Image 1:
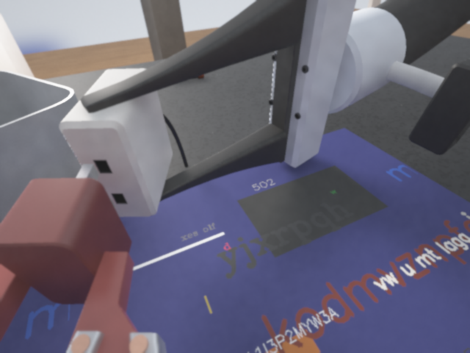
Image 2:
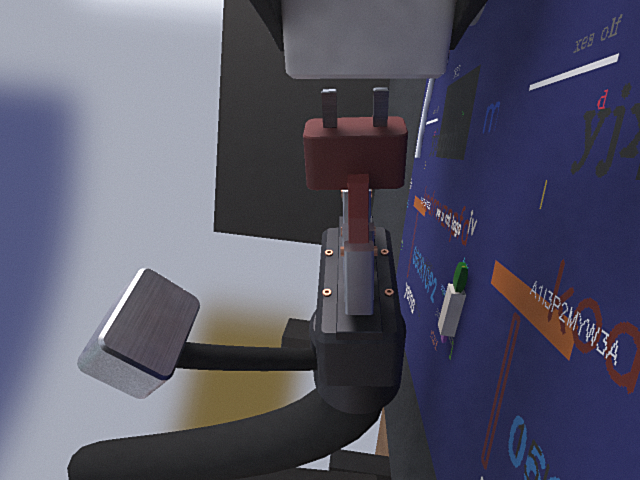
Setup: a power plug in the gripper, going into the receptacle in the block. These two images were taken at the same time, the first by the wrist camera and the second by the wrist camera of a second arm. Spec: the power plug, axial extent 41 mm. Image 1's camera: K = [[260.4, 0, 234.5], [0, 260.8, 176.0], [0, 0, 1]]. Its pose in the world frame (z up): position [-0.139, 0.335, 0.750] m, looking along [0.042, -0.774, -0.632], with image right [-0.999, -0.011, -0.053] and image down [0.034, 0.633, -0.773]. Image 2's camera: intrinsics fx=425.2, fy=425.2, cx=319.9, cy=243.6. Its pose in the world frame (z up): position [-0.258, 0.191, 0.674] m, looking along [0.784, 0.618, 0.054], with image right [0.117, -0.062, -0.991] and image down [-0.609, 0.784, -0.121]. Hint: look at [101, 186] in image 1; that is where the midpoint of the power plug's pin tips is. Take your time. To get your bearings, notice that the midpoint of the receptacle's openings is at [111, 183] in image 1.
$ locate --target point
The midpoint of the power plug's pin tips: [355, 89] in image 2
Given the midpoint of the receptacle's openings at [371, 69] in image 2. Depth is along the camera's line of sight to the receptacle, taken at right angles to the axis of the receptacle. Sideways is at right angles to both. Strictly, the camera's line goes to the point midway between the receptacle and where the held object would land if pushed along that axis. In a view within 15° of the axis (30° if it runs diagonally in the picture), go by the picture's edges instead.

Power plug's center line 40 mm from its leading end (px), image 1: [62, 276]
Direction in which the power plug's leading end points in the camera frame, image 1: [-0.04, -0.71, 0.70]
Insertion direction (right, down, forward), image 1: [0.01, -0.70, 0.71]
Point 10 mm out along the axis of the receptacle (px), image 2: [370, 93]
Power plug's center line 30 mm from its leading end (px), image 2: [354, 155]
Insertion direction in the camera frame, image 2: [-0.03, -0.79, -0.61]
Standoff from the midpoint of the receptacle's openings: 8 mm
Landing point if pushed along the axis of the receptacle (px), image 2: [355, 69]
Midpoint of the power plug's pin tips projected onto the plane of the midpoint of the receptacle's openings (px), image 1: [107, 174]
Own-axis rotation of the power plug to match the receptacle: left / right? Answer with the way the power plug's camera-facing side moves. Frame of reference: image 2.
Left
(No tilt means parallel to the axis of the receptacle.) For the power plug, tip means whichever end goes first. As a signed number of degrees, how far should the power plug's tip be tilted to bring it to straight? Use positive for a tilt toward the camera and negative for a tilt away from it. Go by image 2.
+2°
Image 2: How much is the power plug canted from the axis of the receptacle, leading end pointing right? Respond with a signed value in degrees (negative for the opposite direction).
-1
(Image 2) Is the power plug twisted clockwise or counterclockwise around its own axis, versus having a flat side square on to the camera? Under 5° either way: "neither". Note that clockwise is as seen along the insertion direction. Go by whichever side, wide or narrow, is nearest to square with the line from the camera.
neither
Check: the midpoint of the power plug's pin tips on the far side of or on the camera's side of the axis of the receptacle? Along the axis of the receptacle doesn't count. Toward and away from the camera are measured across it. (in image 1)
Camera's side
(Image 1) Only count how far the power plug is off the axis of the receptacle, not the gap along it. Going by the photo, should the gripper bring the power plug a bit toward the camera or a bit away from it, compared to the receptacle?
A bit away from the camera, 6 mm.
